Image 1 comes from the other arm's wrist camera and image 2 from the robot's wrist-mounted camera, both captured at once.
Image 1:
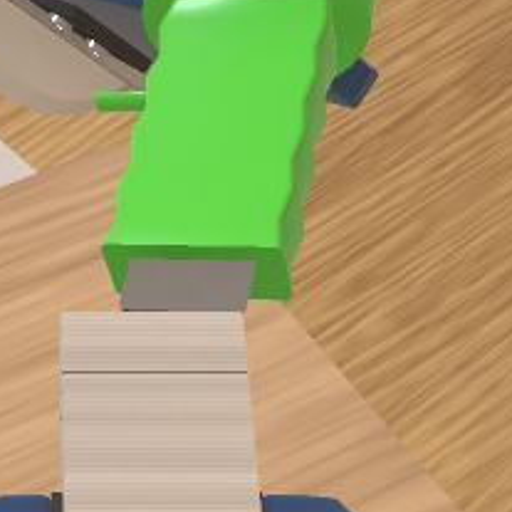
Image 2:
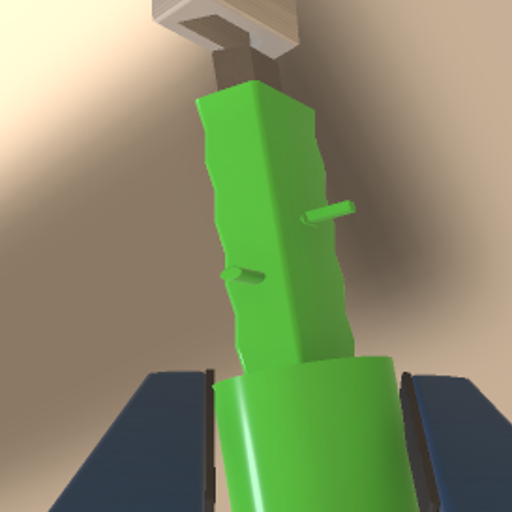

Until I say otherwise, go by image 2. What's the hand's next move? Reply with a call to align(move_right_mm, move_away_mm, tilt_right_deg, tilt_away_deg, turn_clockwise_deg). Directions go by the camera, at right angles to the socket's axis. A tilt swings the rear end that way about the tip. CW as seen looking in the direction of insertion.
align(-2.4, -2.6, -6, -13, -16)
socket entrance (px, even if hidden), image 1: (148, 336)
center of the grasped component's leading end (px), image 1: (184, 323)
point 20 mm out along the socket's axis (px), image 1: (139, 180)
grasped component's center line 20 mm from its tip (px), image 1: (222, 162)
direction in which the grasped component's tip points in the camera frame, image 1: [-0.24, 0.87, -0.44]
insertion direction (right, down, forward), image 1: [0.00, 0.85, -0.52]
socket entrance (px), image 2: (227, 35)
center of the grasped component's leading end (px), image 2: (249, 58)
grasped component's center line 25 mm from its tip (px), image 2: (282, 257)
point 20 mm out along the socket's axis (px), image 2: (236, 184)
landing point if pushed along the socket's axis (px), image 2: (248, 46)
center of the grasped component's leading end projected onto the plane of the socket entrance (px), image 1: (185, 336)
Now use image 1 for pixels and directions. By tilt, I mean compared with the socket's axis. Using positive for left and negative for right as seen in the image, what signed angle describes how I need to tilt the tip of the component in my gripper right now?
-14°
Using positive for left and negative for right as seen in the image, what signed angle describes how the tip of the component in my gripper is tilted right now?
14°
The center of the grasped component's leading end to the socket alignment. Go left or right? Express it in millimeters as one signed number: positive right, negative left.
-3.5
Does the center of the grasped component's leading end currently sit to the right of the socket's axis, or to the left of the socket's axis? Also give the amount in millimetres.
3.5 mm right
